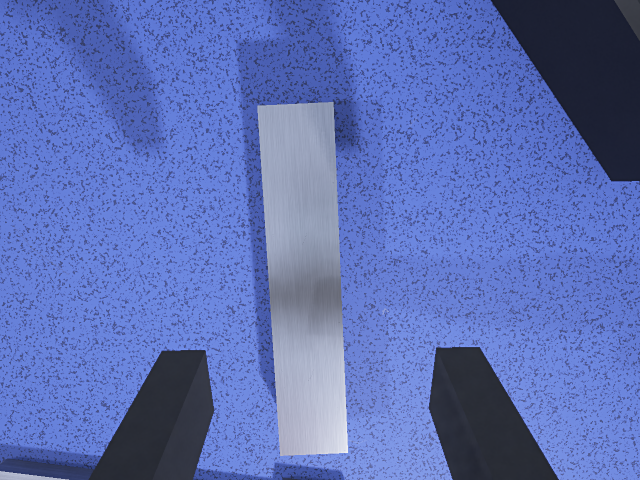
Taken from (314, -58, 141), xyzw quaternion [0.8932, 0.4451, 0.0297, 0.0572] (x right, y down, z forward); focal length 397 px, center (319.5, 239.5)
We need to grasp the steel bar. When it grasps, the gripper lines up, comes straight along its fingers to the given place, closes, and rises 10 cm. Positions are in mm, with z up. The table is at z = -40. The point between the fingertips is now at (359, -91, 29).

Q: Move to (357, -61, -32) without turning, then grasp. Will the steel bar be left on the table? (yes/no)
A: yes
